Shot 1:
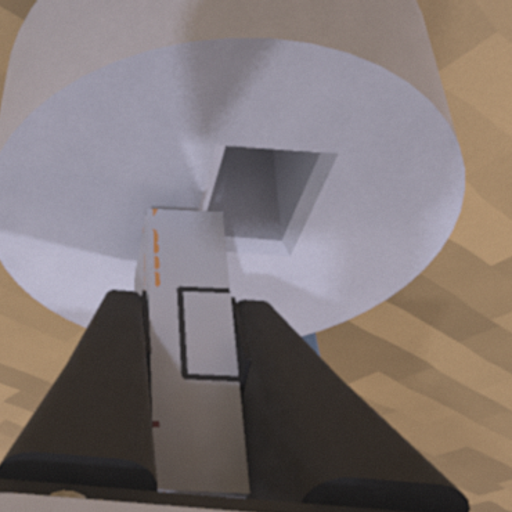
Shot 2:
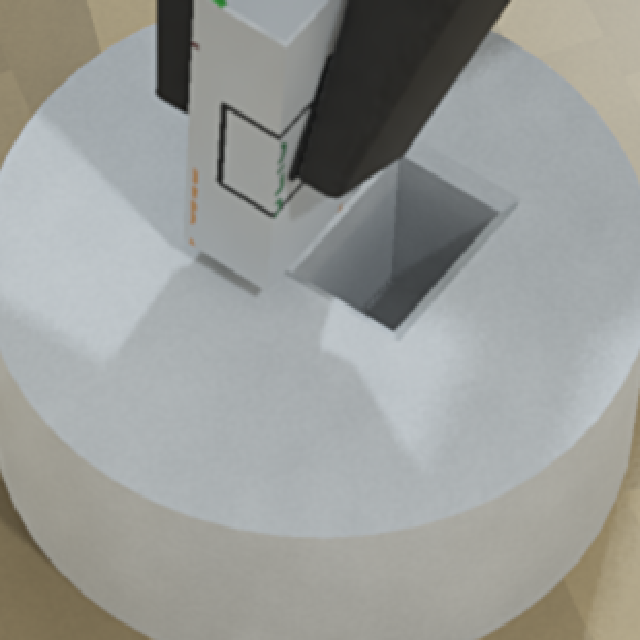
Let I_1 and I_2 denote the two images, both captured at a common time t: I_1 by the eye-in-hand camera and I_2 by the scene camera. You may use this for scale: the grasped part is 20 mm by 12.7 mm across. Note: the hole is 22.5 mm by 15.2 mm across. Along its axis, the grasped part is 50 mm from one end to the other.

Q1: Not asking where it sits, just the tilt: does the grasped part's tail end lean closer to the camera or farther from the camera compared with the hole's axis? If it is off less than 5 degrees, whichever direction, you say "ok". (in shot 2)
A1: ok
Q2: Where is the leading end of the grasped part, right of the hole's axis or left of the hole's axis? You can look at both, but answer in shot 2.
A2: left
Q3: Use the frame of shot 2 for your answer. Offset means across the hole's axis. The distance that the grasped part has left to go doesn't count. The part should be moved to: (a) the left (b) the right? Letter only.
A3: b
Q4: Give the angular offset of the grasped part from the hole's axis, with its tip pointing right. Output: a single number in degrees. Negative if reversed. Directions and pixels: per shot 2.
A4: -2
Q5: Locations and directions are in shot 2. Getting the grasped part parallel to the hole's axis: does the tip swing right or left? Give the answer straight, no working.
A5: right
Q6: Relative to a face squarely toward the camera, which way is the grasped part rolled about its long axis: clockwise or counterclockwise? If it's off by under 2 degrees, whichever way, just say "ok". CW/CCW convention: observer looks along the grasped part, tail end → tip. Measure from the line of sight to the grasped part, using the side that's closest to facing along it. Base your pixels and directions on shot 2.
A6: clockwise
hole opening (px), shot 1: [256, 205]
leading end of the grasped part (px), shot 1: [175, 245]
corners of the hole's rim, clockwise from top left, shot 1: [226, 154], [322, 161], [282, 249], [200, 242]
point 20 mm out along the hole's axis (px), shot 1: [264, 301]
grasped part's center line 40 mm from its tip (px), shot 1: [186, 454]
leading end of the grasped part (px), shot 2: [273, 213]
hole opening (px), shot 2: [397, 232]
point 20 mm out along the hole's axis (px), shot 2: [403, 133]
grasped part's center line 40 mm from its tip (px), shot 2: [288, 13]
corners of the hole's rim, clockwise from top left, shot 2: [399, 144], [500, 202], [394, 323], [293, 262]
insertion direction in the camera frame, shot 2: [0.05, 0.53, 0.85]
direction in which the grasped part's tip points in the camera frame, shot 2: [0.02, 0.51, 0.86]
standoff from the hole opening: 3.2 mm
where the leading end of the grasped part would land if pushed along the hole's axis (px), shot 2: [272, 229]
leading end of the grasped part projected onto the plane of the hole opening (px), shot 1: [175, 231]
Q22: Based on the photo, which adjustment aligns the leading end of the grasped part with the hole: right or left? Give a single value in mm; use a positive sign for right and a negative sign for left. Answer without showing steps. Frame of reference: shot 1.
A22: 14.2
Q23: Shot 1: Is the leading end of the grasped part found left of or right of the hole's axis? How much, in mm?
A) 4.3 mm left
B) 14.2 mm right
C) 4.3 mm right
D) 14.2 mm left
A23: D
